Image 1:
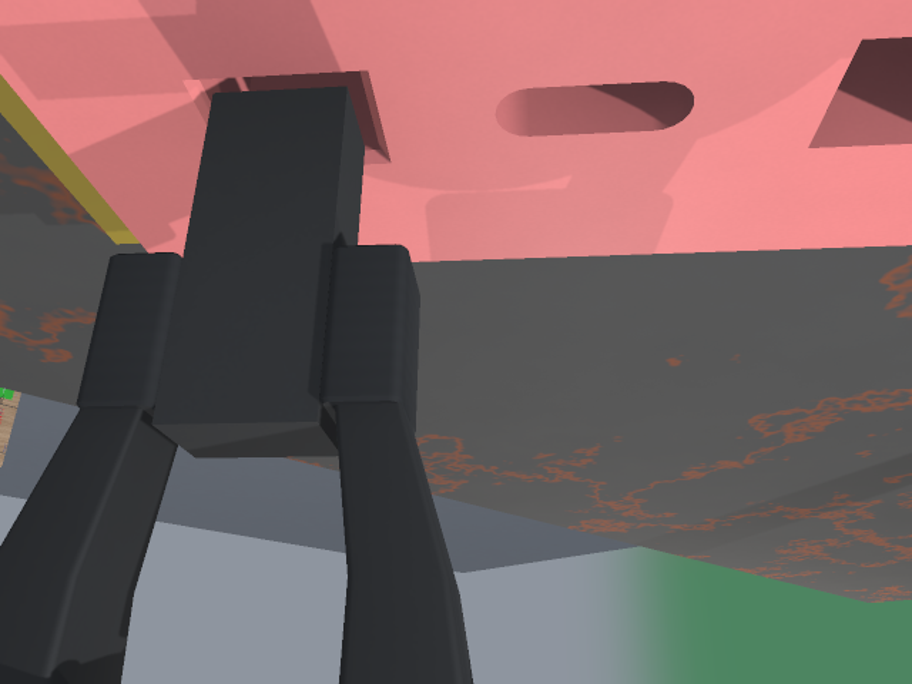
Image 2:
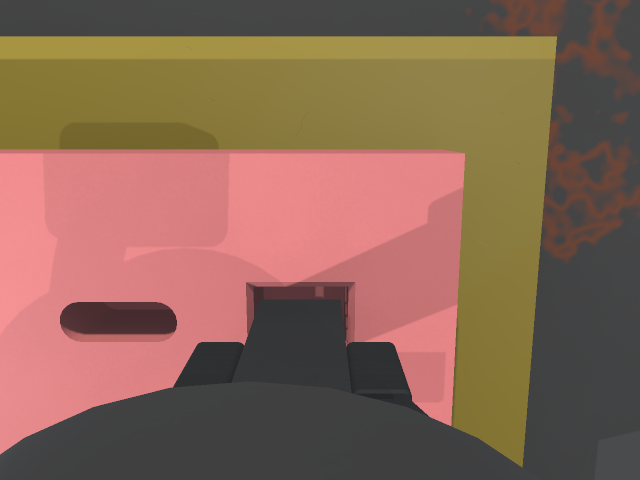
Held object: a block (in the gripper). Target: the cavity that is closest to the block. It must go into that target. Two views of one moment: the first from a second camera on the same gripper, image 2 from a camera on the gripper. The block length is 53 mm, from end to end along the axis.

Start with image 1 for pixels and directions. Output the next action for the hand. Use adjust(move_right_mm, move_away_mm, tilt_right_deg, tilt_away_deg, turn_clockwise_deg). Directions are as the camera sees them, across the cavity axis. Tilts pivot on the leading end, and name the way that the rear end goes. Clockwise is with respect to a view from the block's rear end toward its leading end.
adjust(0.3, 0.9, 0, 0, 0)
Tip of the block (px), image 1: x=292, y=121
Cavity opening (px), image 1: x=293, y=124
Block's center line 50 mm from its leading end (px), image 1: x=254, y=419
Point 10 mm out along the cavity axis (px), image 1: x=287, y=175
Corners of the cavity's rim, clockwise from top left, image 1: x=197, y=87, x=359, y=79, x=379, y=157, x=237, y=163
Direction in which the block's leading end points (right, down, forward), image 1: [0.01, -0.90, 0.43]
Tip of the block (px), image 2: x=300, y=325
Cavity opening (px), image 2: x=300, y=322
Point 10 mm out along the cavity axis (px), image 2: x=299, y=336
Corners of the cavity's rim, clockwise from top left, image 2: x=252, y=288, x=348, y=288, x=348, y=355, x=254, y=355
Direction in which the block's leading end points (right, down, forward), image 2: [0.00, -0.20, 0.98]
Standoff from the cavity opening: 0.2 mm
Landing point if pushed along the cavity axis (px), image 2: x=300, y=325
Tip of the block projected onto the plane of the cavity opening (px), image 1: x=292, y=120
